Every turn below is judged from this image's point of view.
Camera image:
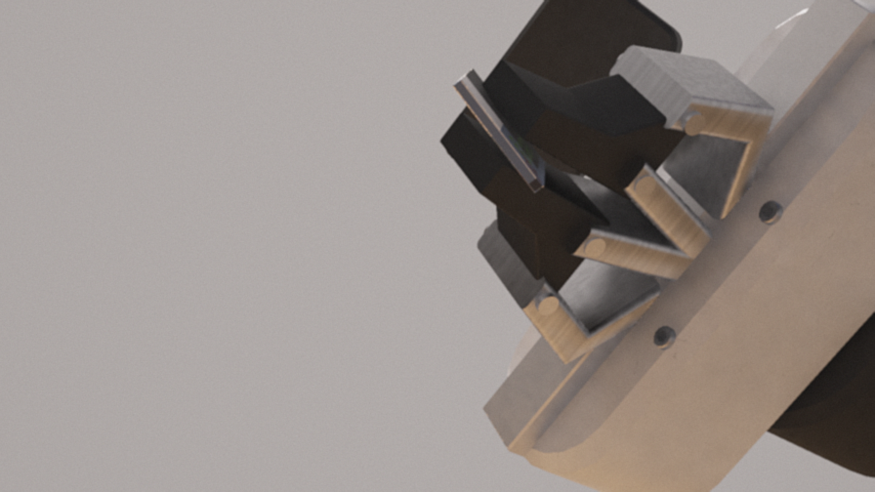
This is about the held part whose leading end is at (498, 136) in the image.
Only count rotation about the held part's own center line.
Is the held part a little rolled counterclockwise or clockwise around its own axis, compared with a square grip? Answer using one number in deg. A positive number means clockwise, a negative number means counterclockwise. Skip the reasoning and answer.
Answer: +15
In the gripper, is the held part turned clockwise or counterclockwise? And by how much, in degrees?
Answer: 15° clockwise
